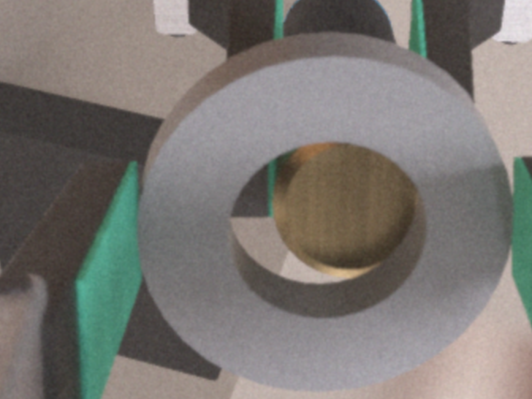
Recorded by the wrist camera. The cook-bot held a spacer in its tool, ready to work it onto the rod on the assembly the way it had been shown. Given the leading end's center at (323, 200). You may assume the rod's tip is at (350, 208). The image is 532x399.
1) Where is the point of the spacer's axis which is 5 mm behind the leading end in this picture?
(325, 216)
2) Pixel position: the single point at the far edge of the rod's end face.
(353, 270)
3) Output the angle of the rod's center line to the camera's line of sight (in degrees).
18°
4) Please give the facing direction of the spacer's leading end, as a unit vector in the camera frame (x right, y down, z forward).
[-0.10, -0.34, 0.94]
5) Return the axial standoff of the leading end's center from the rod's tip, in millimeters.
5.9 mm
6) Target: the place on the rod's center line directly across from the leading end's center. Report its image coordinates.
(351, 220)
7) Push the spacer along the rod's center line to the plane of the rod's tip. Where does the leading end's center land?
(323, 188)
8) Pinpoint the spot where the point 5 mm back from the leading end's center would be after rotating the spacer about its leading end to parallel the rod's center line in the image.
(323, 210)
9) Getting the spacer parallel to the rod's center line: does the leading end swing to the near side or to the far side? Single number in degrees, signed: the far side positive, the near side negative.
10
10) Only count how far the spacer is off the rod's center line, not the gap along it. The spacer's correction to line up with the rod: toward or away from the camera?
Away
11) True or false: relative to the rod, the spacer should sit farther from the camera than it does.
True
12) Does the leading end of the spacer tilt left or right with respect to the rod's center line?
Left
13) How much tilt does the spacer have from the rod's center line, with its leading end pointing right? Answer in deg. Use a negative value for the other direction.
-3
